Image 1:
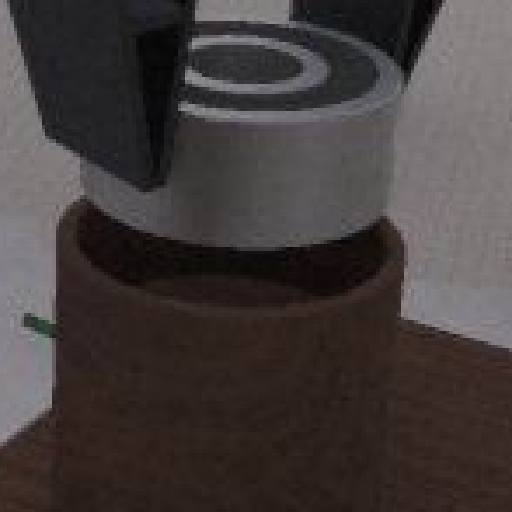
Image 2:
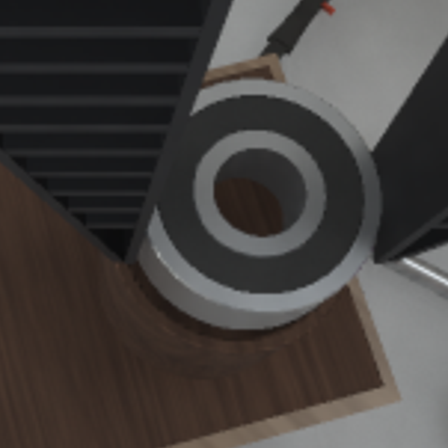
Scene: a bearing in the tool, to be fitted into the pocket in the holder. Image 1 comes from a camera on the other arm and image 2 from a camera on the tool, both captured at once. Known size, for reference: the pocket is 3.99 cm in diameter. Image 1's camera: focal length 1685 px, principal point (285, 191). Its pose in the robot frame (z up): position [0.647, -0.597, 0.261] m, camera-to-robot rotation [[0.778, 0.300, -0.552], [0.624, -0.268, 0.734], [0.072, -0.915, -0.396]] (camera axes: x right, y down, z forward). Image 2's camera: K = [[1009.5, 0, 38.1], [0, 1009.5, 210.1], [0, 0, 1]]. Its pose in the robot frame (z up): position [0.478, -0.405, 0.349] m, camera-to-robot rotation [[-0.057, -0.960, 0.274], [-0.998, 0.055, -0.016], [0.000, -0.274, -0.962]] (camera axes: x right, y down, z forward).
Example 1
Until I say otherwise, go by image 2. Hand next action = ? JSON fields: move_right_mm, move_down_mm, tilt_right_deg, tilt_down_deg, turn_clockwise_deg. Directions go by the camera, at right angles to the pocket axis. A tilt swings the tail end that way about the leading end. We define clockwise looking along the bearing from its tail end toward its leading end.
{"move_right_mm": -0.1, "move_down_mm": 0.1, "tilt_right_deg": 0, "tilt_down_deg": 0, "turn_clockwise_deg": 0}
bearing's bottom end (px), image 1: (235, 181)
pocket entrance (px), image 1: (232, 233)
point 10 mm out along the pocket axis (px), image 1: (236, 162)
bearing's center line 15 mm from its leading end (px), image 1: (243, 70)
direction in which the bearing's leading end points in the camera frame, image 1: [-0.07, 0.92, 0.40]
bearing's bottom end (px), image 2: (240, 218)
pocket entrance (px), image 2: (232, 229)
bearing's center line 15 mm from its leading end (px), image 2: (258, 193)
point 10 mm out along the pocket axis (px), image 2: (243, 215)
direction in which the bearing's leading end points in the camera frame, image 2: [0.00, 0.28, 0.96]
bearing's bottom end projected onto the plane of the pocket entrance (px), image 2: (233, 229)
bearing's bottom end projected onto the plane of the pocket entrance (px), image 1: (232, 234)
